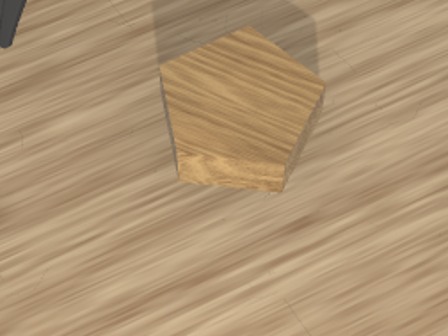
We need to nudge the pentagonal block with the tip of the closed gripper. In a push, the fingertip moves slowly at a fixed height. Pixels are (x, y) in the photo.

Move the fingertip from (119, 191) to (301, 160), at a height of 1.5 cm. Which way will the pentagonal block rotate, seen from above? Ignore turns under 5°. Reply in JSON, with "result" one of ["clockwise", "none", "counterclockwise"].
{"result": "counterclockwise"}
